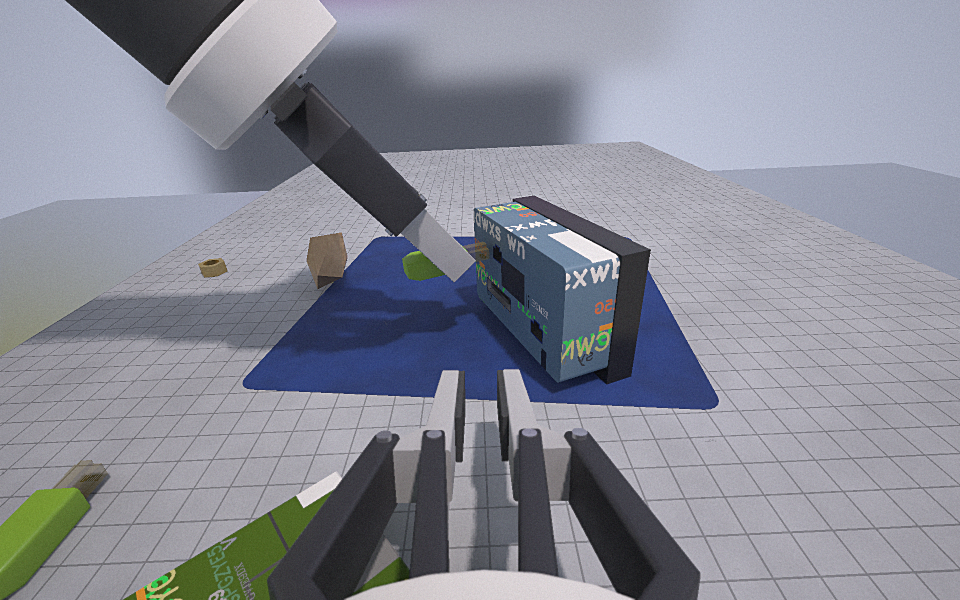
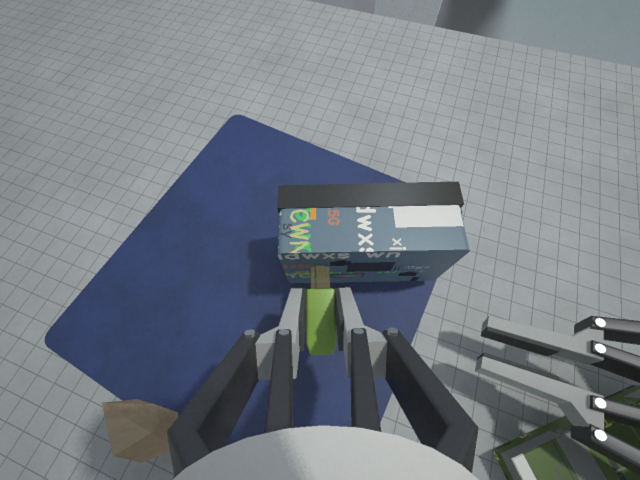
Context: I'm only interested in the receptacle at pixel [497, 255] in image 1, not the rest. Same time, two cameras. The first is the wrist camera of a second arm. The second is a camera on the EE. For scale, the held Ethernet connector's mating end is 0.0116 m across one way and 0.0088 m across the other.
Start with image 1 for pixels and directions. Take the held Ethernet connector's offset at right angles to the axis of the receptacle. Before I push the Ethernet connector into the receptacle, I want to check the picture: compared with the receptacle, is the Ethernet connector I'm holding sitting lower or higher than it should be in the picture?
higher
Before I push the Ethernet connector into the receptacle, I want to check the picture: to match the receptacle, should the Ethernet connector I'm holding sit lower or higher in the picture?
lower
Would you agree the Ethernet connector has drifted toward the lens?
No
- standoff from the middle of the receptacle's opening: 2.2 mm
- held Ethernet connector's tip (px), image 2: (320, 267)
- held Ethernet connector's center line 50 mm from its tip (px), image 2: (321, 350)
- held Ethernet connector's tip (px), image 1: (485, 250)
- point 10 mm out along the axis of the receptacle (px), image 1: (482, 258)
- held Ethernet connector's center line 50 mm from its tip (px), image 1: (409, 267)
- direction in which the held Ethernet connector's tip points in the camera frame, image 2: [-0.02, -0.93, 0.37]
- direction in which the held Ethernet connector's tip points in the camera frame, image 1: [0.92, -0.24, 0.31]
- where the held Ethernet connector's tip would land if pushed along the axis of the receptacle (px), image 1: (489, 250)
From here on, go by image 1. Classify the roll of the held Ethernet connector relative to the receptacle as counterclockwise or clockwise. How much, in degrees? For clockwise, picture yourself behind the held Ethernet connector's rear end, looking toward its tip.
clockwise, 1°
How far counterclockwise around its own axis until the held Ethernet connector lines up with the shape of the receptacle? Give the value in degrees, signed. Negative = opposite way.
1
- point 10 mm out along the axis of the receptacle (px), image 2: (341, 278)
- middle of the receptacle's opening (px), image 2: (340, 263)
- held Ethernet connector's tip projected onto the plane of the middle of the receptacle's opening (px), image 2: (320, 264)
